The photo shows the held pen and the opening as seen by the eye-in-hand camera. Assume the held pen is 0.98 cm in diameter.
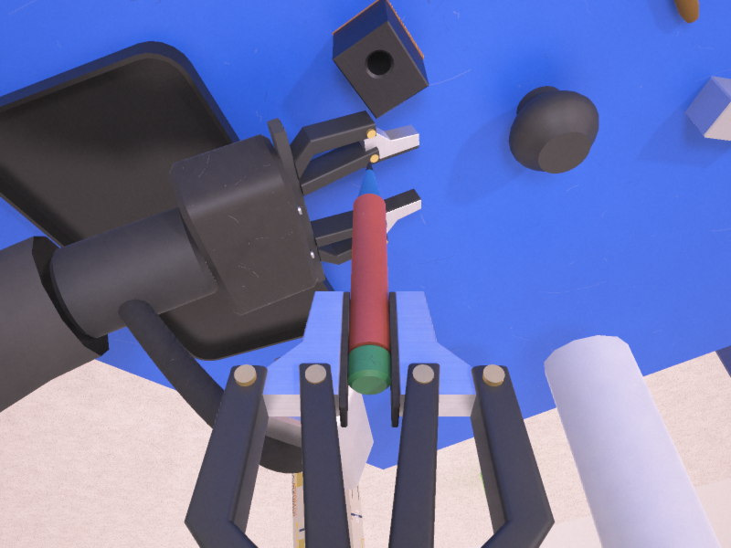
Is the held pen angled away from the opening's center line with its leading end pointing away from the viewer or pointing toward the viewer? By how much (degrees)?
toward, 2°

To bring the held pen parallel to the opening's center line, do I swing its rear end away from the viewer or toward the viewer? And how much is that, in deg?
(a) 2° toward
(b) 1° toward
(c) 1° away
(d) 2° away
a

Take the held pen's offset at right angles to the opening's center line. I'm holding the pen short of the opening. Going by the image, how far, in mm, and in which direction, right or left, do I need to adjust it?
6.8 mm, right

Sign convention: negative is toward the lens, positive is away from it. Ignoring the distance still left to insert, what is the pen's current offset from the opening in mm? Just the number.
-3.4

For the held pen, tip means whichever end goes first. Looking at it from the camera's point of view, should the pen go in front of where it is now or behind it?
behind

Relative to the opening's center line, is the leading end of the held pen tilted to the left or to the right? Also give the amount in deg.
right, 2°

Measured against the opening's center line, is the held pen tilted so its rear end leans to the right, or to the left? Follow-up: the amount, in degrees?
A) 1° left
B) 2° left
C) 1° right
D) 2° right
B

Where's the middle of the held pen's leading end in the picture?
(369, 163)

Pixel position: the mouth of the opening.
(379, 64)

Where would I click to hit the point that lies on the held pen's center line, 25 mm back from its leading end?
(369, 211)

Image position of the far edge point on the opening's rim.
(380, 76)

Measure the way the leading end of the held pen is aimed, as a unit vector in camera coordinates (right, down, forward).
[0.00, -0.73, 0.69]

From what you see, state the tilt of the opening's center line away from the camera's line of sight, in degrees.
23°

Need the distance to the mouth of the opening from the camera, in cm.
25.9 cm

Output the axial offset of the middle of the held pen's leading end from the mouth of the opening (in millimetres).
83.6 mm

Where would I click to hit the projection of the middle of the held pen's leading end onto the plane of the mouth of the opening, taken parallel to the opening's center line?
(363, 58)
